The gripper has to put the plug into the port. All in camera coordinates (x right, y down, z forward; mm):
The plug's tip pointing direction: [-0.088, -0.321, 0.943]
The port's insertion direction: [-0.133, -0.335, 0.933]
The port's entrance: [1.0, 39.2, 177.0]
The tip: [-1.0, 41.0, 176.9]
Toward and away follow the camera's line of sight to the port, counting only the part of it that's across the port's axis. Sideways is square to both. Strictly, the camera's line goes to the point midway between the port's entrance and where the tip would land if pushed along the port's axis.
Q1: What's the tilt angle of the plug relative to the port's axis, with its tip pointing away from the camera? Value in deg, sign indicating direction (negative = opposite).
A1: 1
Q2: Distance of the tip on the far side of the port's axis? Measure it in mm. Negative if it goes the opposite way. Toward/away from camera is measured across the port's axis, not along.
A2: 1
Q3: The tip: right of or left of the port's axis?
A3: Left
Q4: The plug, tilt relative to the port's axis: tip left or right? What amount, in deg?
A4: Right, 2°
